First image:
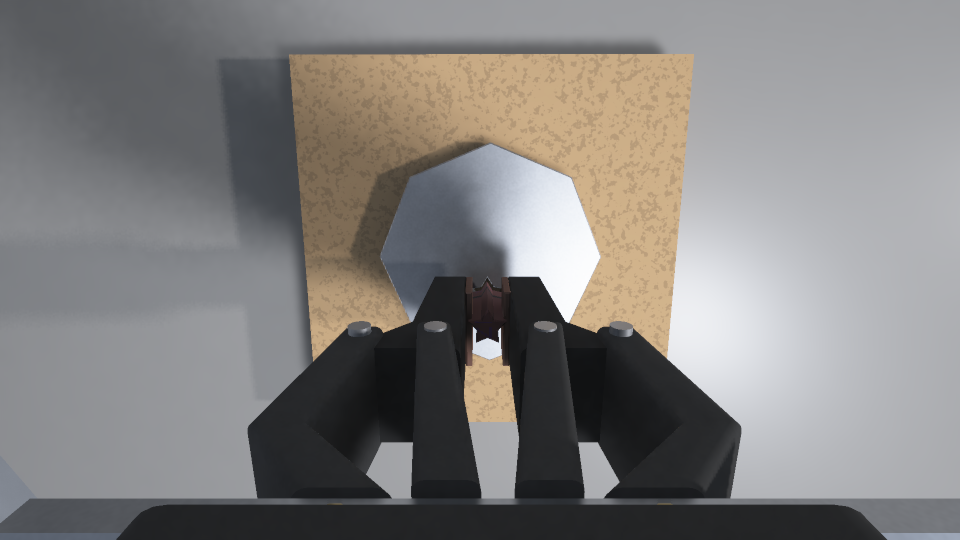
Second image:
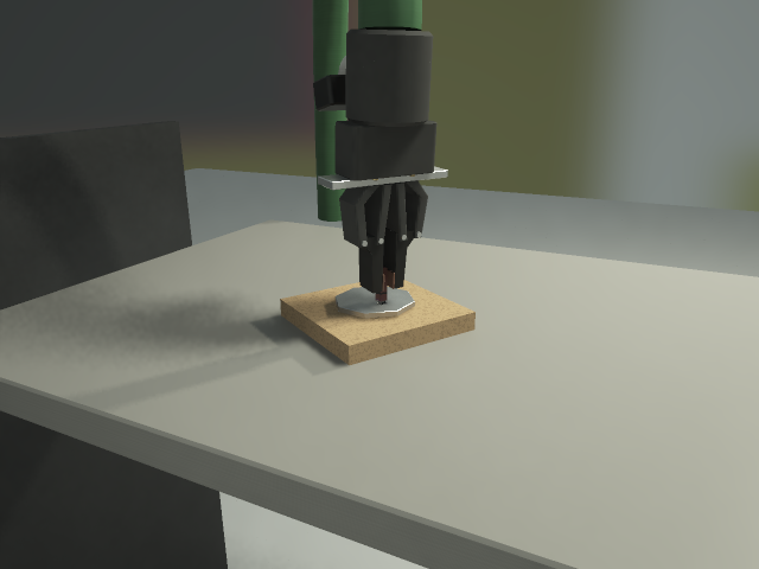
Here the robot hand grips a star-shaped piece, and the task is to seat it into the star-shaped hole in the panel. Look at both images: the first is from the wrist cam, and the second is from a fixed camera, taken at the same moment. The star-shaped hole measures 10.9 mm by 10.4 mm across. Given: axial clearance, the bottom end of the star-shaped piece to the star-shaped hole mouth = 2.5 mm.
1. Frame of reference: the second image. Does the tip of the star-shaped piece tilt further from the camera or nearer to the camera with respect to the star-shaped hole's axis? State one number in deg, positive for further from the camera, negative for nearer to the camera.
0
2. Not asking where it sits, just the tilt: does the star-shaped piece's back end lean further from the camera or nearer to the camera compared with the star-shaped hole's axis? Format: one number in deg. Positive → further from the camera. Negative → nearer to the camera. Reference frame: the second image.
0
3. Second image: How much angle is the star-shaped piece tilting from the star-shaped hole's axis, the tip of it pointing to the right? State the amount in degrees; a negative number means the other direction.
0
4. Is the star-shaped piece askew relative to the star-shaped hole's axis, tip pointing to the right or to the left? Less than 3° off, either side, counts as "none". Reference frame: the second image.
none
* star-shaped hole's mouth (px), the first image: [487, 294]
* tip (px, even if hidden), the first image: [486, 296]
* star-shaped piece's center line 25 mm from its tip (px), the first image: [487, 322]
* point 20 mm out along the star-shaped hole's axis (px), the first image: [487, 313]
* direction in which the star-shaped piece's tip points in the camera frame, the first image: [0.01, -0.22, 0.97]
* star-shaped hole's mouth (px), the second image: [381, 302]
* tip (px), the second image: [381, 300]
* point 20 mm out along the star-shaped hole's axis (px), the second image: [381, 280]
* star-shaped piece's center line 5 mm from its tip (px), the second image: [381, 294]
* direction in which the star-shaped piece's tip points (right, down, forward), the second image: [0.01, 0.95, 0.32]
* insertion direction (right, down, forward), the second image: [0.01, 0.95, 0.32]
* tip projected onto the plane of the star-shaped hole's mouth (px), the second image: [381, 302]
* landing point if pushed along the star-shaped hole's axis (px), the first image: [486, 294]
